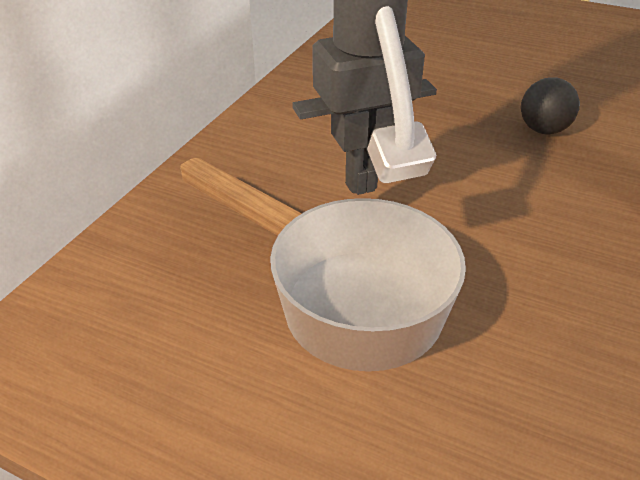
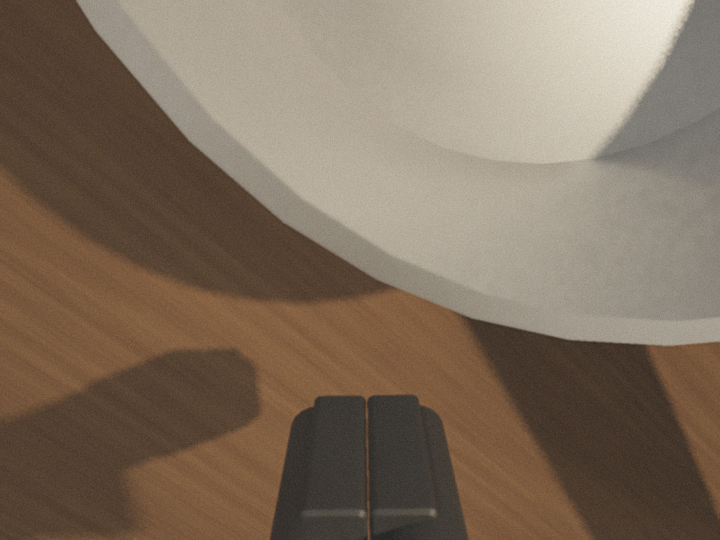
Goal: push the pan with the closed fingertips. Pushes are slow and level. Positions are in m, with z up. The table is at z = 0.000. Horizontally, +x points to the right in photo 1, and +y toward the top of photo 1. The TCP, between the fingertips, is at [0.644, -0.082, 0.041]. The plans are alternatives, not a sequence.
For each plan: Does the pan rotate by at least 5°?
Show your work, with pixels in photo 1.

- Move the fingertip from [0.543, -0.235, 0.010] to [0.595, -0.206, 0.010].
Center of mass: [356, 284]
Path: [234, 340] to [304, 311]
Looking along the push, its line passes 0.003 m left of the center of mass.
That leaves almost no lever to turn it.
Answer: No

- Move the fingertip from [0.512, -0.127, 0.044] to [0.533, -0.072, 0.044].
Center of mass: [356, 284]
Path: [208, 215] to [238, 177]
Looking along the push, its line passes 0.136 m left of the center of mass.
Pushing on the left turns it clockwise.
Answer: Yes

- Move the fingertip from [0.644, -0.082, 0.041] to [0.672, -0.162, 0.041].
Center of mass: [356, 284]
Path: [361, 185] to [401, 243]
Looking along the push, its line passes 0.043 m left of the center of mass.
Pushing on the left turns it clockwise.
Answer: Yes
